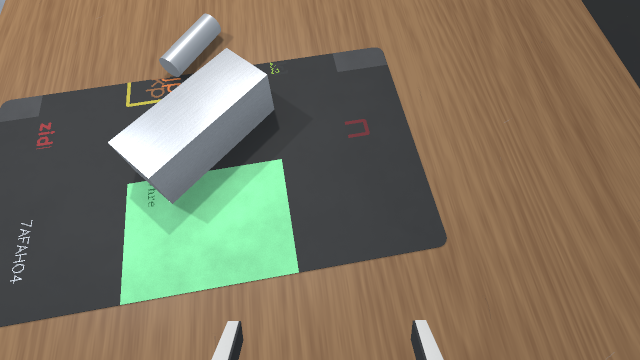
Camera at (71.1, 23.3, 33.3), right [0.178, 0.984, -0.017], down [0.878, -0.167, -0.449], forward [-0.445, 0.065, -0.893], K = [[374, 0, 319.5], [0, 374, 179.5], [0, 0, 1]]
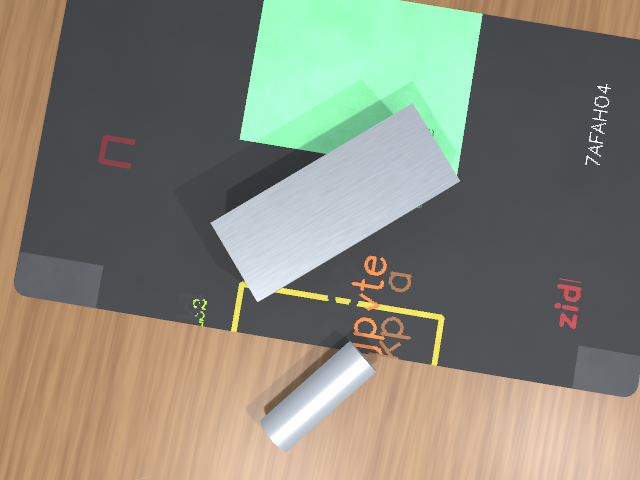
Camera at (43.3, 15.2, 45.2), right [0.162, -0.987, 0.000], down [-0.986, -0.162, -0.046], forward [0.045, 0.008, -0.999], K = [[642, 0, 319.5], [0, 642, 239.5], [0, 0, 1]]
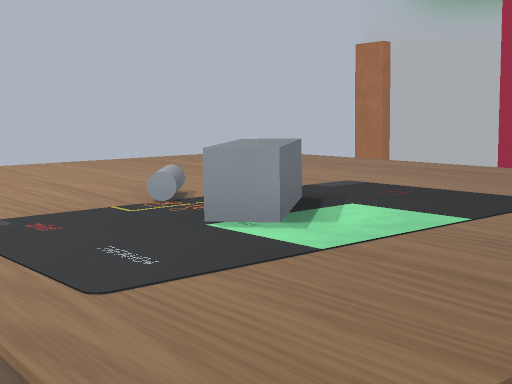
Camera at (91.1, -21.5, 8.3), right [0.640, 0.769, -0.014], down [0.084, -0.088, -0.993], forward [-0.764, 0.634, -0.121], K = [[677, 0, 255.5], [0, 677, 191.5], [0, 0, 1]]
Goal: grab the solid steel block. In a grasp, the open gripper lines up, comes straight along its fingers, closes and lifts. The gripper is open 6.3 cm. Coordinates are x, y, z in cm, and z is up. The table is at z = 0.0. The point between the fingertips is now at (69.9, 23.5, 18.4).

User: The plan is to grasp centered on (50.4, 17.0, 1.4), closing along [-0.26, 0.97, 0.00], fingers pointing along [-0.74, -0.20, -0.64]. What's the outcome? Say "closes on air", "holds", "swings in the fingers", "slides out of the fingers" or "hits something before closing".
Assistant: hits something before closing
